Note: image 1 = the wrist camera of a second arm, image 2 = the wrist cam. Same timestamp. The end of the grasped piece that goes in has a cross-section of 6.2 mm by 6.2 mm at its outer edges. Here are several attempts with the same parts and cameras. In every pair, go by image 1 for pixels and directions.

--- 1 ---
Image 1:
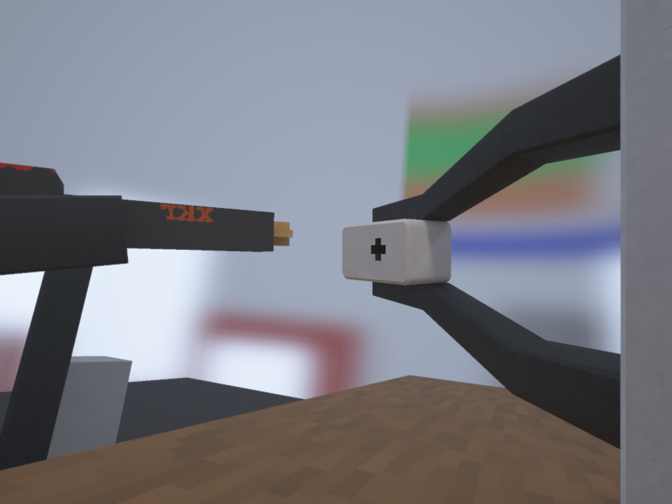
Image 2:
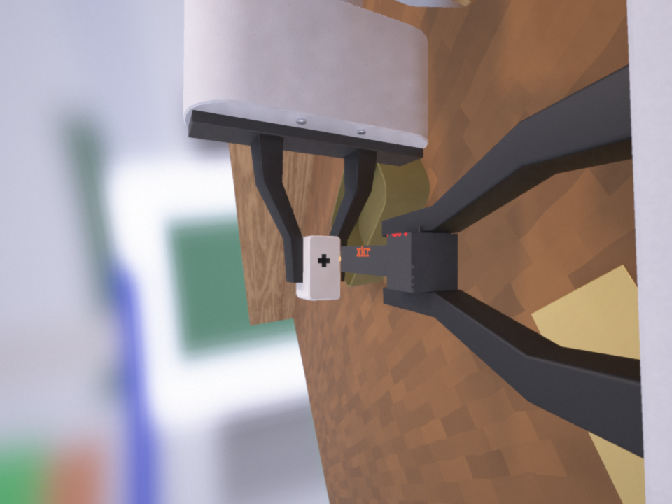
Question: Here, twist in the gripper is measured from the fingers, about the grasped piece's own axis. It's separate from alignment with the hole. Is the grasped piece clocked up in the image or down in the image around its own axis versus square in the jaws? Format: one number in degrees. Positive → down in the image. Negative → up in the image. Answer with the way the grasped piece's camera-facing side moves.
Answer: 0
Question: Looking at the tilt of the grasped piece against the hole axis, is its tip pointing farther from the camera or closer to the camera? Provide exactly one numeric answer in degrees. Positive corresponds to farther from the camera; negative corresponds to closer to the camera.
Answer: -2
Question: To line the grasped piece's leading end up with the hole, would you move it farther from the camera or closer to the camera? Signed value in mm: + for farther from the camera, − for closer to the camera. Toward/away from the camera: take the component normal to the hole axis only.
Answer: 0
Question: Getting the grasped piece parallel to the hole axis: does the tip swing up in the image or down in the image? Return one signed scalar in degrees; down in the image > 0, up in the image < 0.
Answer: -1
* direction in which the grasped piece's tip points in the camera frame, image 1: [0.85, 0.03, 0.52]

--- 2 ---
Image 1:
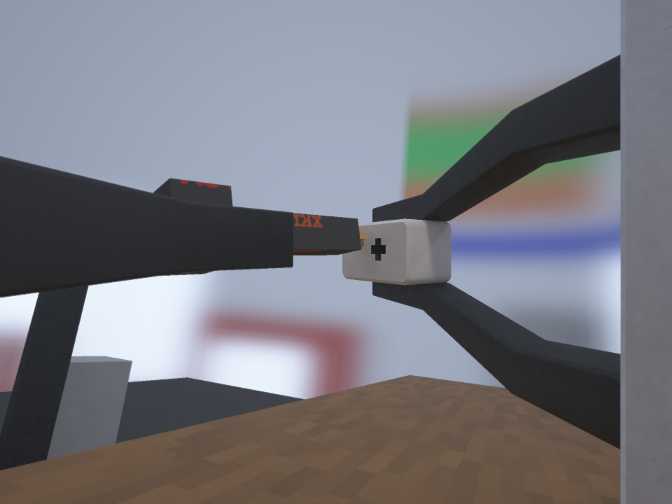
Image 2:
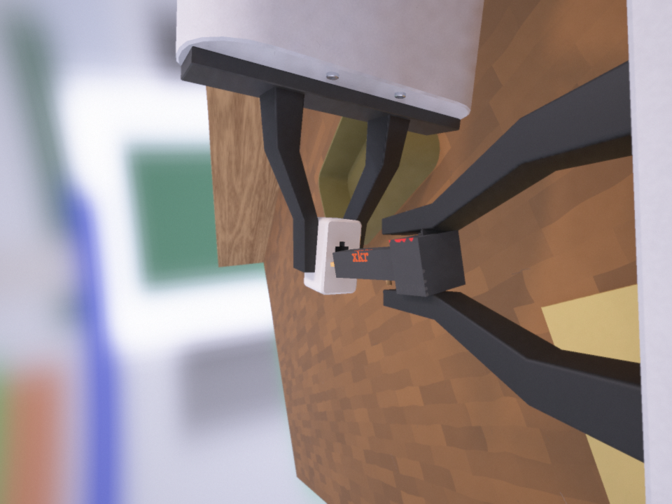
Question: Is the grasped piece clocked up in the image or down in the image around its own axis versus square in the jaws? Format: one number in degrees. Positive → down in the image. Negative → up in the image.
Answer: -9
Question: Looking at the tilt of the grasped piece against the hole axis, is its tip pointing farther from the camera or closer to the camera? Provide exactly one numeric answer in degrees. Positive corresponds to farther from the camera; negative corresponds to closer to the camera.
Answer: 10
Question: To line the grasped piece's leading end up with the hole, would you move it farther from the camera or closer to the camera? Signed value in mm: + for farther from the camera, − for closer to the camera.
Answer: -6
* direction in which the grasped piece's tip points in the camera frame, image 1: [0.73, 0.00, 0.68]
